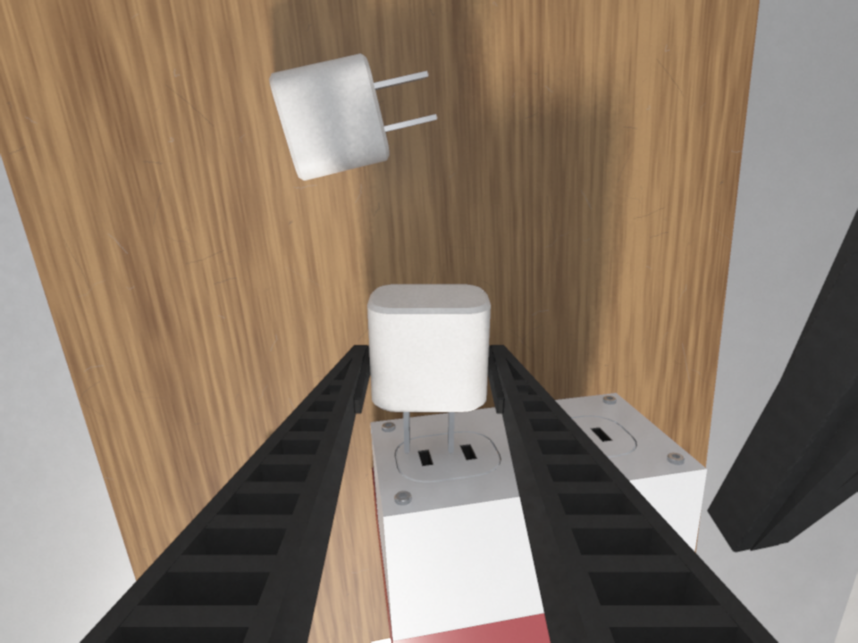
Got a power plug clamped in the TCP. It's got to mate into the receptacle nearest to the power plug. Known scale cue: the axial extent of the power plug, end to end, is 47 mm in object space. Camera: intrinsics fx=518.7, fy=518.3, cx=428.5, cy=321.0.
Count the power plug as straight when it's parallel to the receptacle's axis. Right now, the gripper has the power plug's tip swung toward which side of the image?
Left

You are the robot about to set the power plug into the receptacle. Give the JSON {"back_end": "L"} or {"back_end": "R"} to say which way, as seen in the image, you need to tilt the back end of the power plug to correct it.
{"back_end": "L"}

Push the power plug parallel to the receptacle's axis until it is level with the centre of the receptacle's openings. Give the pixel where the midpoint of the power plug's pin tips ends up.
(429, 451)

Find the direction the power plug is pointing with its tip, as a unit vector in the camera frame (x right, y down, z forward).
[0.00, 0.93, 0.37]

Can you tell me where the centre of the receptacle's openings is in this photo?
(447, 454)

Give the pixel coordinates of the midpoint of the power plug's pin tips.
(428, 447)

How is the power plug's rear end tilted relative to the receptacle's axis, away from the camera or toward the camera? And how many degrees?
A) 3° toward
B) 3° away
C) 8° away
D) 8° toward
A

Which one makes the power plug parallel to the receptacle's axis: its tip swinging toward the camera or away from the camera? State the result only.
Toward

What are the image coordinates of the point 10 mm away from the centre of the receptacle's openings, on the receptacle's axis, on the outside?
(446, 424)

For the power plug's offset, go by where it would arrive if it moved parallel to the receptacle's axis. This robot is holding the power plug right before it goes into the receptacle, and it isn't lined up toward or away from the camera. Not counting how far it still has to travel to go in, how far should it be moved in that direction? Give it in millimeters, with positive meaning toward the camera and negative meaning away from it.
+2 mm

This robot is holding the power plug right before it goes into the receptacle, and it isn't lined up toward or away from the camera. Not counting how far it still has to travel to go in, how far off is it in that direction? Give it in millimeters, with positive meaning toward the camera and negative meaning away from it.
-2 mm

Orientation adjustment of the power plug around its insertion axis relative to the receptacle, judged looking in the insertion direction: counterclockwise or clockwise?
counterclockwise

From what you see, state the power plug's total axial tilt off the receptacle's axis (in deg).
4°
